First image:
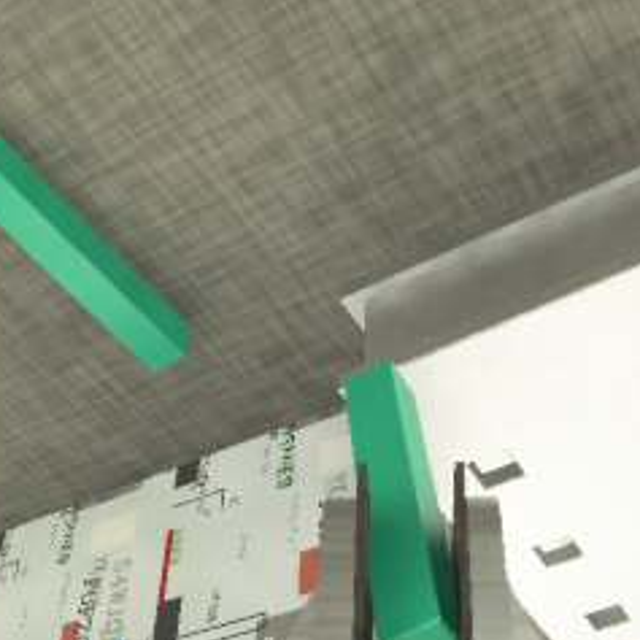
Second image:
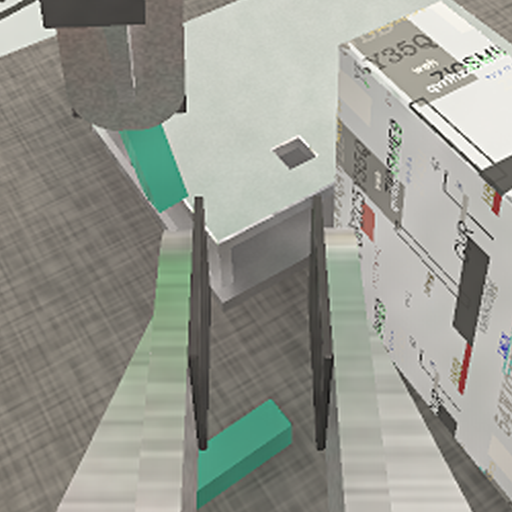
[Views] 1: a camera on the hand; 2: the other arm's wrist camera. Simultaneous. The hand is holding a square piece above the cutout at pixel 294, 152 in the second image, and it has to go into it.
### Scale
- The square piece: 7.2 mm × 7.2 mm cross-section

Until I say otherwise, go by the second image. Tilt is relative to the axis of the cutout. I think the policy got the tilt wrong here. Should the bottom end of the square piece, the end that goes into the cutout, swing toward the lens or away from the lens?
away
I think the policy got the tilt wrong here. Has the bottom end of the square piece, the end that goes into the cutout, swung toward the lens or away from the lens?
toward
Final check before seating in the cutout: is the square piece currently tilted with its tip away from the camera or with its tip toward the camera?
It is tilted with its tip 5.1° toward the camera.
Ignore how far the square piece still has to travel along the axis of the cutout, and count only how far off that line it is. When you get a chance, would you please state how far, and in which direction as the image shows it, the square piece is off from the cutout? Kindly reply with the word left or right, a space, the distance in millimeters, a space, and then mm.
left 28.9 mm
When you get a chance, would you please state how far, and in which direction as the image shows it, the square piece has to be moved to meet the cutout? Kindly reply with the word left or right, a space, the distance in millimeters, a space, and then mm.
right 28.9 mm
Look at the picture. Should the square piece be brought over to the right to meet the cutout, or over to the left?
right
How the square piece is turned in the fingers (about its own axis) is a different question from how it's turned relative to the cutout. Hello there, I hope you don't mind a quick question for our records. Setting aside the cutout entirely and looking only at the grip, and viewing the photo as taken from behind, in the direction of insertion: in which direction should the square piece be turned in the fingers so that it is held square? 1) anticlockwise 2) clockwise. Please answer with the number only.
2
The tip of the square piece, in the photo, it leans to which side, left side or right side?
right
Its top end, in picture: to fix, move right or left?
right
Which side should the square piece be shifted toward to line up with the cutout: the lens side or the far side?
the far side
